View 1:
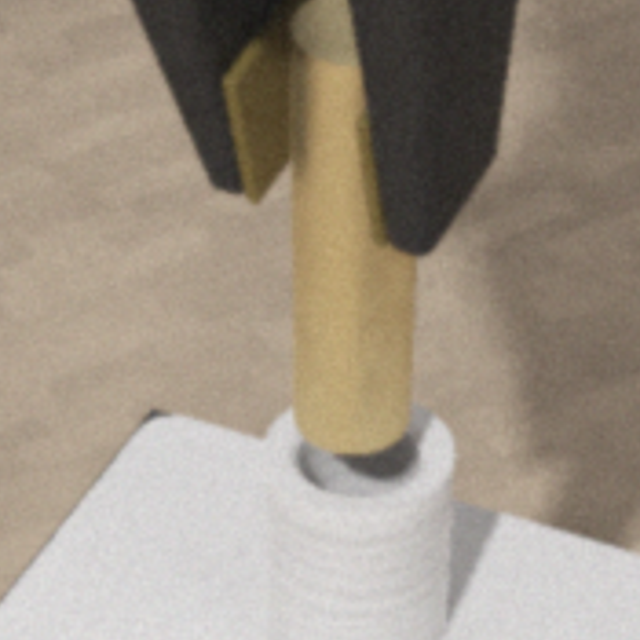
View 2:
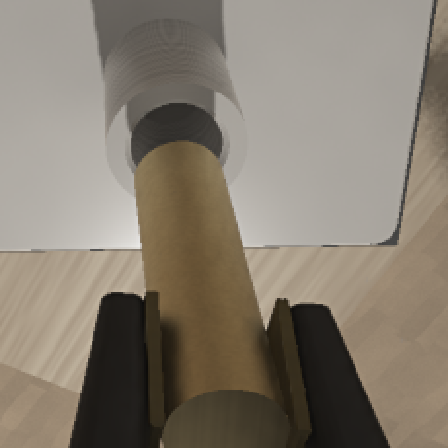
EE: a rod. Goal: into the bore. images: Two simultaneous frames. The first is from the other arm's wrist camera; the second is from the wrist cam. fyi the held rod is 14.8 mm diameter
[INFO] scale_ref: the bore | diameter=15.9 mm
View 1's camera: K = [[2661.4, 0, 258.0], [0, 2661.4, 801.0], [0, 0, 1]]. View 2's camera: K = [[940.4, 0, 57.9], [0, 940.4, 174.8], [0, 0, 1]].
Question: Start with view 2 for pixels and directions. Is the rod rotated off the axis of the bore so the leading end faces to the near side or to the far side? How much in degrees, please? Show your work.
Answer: If it were straight, the rod would be seen about 30° from end-on
It's seen about 32° from end-on
Its tail end leans 32 - 30 = 2° to the far side, so its leading end points to the near side
Answer: near side, 2 degrees
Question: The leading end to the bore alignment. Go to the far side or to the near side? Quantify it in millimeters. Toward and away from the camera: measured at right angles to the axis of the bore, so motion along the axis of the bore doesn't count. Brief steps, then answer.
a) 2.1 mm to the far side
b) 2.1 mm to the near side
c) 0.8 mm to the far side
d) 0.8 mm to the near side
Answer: View 2: leading end at (178, 180), bore at (176, 147)
View 1: leading end at (351, 414), bore at (359, 450)
Let g be the gap along the axis, d the offset away from view 2's camera, and s the offset to the right in view 2
s ≈ -0.5 mm
In view 2 it looks 5.4 mm out along the axis: 0.47 g + 0.88 d = 5.4
In view 1 it looks 4.5 mm out along the axis: 0.77 g - 0.62 d - 0.16 s = 4.5
Solving: g = 7.5 mm, d = 2.1 mm
Answer: b
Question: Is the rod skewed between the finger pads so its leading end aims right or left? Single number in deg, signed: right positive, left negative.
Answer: -1
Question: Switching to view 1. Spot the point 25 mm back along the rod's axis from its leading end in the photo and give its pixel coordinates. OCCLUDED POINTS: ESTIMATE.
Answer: (354, 253)
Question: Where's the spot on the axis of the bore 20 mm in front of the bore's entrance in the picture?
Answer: (361, 324)
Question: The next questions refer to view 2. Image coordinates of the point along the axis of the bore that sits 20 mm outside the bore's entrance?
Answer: (187, 208)
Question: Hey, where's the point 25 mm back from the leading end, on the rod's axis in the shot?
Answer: (195, 272)
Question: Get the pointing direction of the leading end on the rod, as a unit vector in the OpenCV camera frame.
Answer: [0.01, -0.52, 0.85]
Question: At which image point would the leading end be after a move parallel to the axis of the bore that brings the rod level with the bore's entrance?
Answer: (175, 158)
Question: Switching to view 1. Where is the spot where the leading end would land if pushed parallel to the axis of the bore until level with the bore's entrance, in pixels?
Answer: (350, 460)
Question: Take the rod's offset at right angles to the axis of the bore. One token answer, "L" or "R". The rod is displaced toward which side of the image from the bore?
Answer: L
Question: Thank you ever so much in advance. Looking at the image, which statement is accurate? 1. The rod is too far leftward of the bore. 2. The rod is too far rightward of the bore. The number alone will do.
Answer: 1
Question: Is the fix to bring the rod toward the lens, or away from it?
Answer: Away from the lens, 1.9 mm.
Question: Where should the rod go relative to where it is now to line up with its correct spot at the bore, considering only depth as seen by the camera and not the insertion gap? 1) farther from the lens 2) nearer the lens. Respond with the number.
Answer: 1
